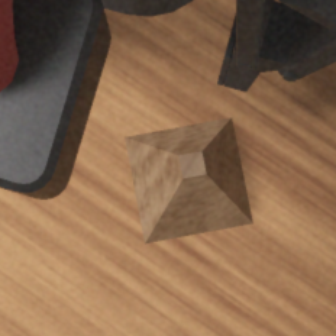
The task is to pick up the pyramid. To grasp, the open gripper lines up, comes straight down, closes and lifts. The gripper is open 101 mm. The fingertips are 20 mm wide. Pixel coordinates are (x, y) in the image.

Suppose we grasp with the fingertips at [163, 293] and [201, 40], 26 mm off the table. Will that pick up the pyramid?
No
